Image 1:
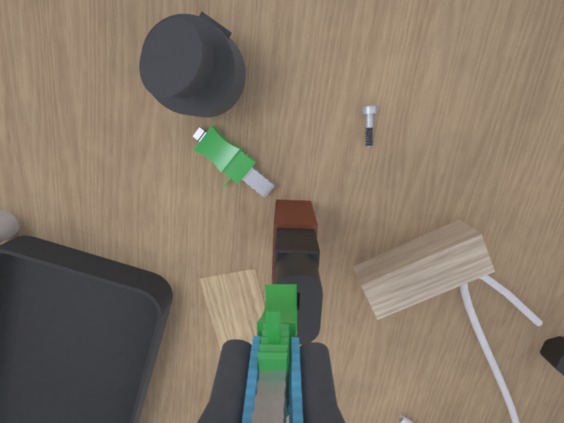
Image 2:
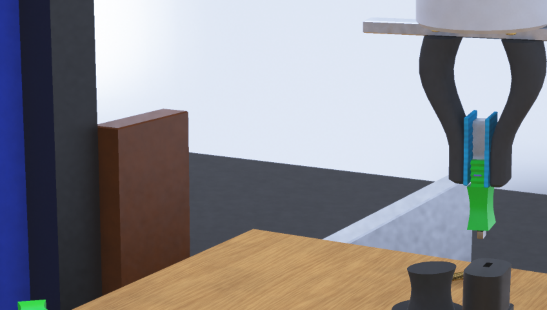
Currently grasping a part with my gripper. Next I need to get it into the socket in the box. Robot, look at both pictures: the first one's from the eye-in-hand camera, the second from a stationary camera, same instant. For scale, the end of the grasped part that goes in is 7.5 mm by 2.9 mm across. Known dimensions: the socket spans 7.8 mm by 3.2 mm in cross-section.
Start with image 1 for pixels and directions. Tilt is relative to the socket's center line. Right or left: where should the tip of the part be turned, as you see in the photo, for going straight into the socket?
left
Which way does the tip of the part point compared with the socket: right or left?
Right
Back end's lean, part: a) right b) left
b
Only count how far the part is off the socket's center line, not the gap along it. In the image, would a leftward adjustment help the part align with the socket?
No
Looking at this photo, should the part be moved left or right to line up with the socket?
It should be moved right.
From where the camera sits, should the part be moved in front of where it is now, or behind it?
behind
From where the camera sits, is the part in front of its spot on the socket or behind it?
in front
